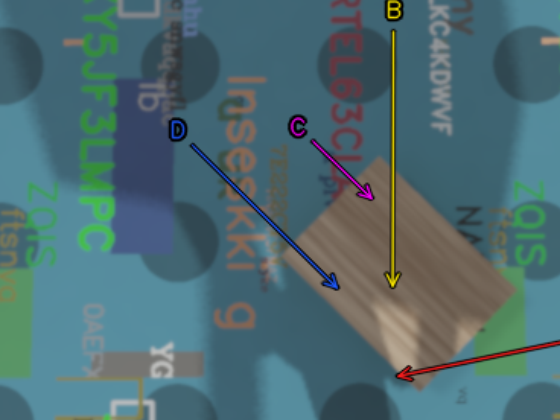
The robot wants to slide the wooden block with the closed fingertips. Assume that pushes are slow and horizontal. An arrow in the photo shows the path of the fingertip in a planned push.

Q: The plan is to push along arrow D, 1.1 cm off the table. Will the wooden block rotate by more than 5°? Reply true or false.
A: true
